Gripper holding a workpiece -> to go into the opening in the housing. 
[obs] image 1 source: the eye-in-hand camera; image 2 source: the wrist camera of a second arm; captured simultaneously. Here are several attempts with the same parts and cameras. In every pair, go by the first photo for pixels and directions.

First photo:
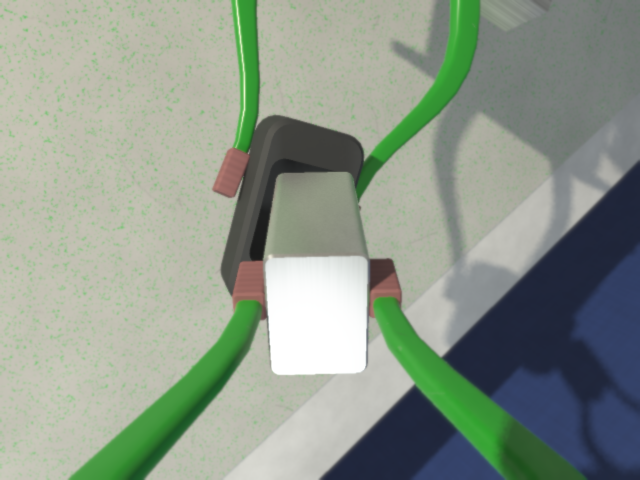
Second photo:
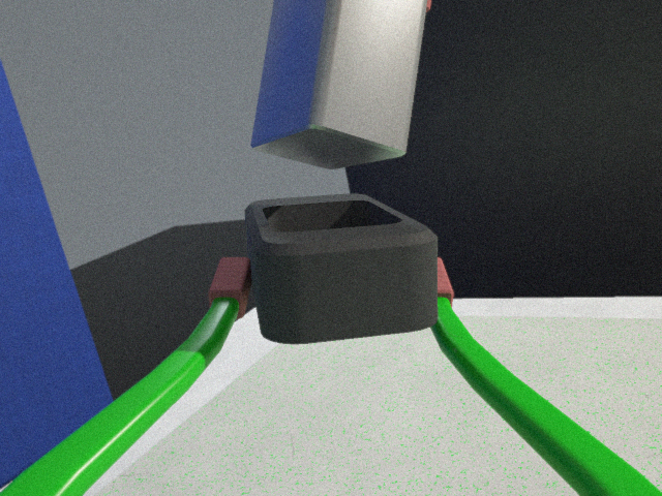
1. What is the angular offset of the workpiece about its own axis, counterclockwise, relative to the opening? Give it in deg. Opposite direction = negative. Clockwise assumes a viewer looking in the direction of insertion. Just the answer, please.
19
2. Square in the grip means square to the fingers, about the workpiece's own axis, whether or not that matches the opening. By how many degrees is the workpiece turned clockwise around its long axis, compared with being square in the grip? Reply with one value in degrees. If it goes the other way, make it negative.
0
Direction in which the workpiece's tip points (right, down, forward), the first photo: [-0.02, -0.44, 0.90]

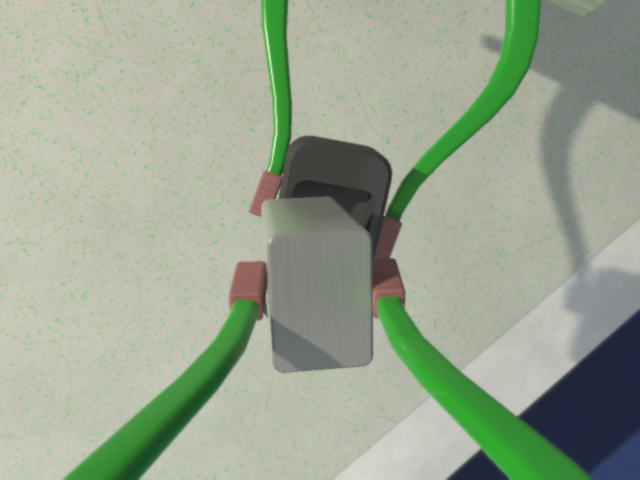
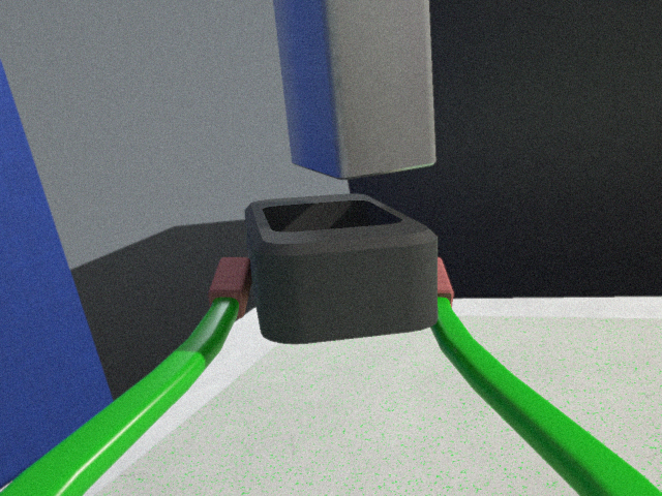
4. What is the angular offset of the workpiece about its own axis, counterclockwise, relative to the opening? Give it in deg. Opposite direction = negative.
12
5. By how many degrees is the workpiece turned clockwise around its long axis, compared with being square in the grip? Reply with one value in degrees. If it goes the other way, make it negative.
0
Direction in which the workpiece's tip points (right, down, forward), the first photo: [-0.12, -0.21, 0.97]

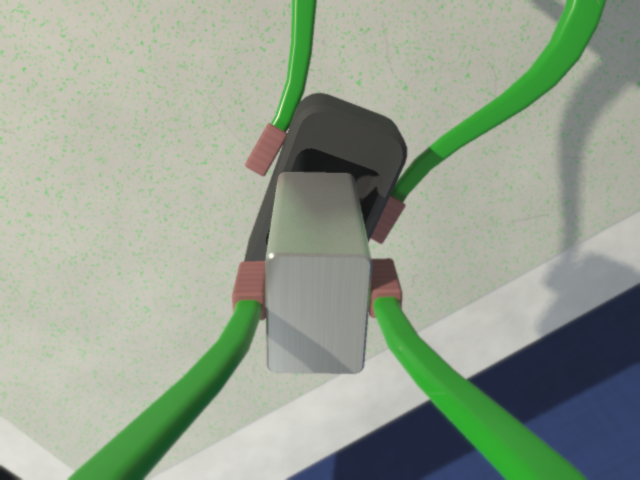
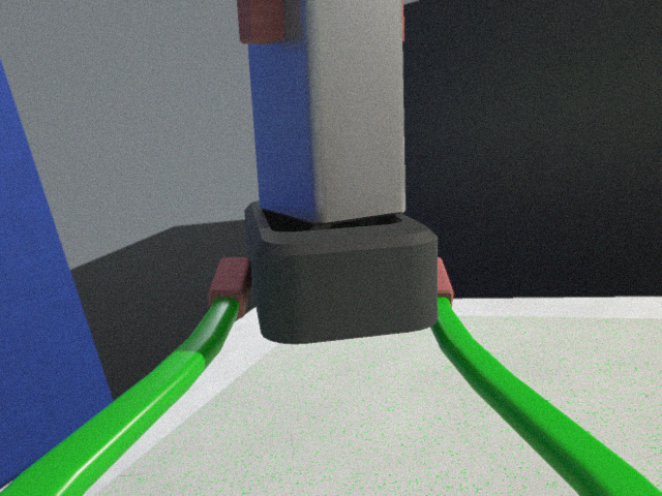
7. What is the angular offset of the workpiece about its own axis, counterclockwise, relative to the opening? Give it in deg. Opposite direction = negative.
19
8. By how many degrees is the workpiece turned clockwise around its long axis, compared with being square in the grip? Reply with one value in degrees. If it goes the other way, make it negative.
3
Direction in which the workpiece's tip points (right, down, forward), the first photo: [-0.02, -0.44, 0.90]

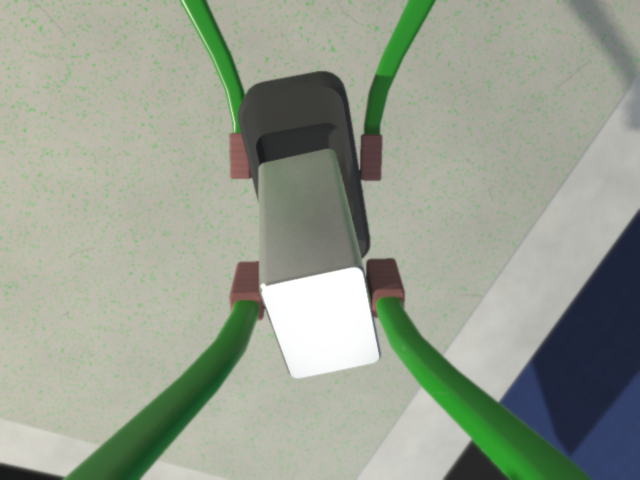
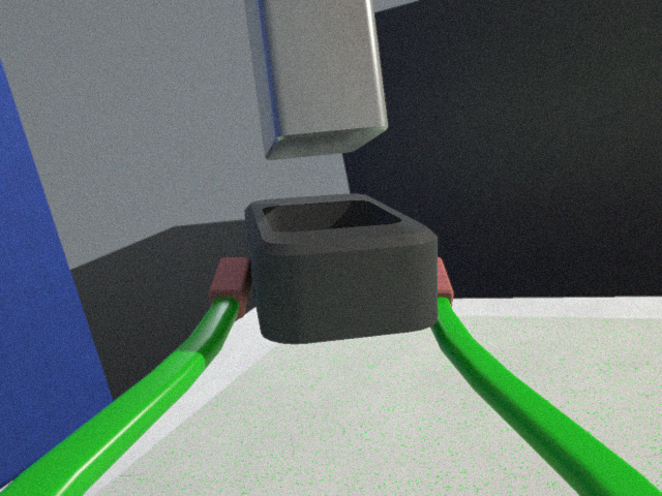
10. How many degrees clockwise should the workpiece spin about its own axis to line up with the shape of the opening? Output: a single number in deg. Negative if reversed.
1
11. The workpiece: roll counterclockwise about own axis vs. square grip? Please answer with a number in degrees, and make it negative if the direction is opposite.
11
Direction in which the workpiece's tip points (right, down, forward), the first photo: [-0.09, -0.60, 0.80]
